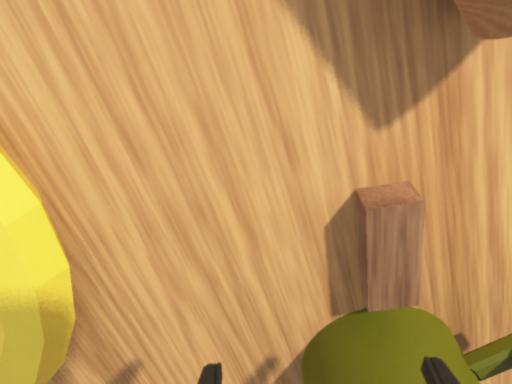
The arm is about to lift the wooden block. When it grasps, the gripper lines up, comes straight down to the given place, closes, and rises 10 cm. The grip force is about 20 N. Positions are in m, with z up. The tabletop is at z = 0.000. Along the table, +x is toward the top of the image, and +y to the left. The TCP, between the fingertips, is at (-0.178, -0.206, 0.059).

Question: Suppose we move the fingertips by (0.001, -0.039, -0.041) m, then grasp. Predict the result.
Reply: The fingers miss it, and close on air.

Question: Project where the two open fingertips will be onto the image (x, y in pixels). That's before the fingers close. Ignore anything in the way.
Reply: (328, 270) and (481, 267)
